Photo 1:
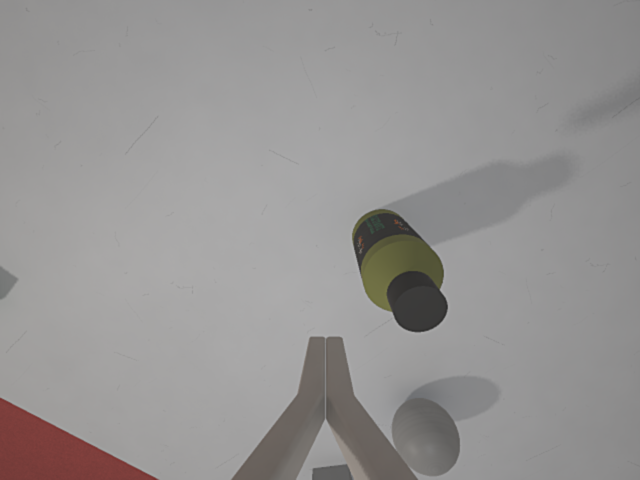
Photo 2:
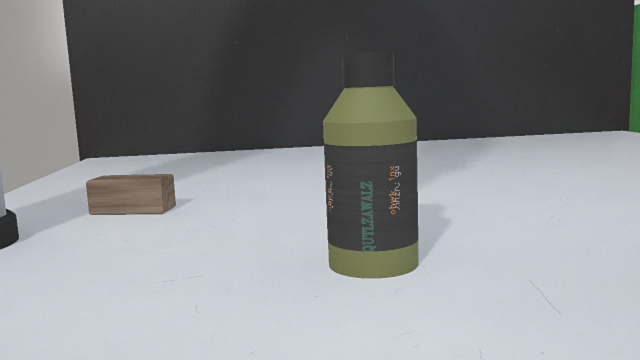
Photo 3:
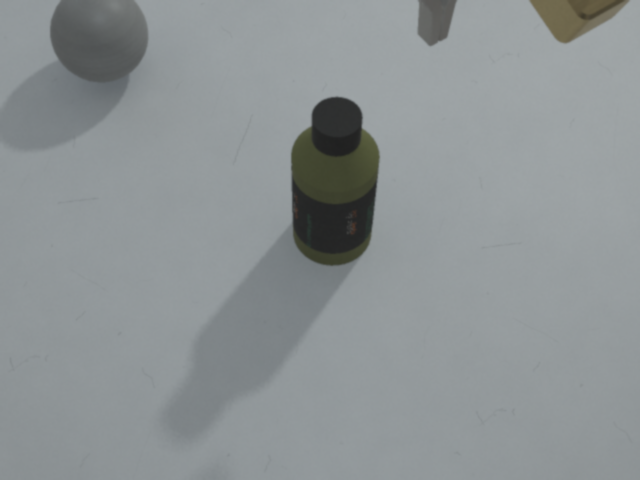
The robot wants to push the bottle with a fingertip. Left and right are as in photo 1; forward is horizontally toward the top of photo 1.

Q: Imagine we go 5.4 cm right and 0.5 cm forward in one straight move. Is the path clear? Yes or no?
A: Yes
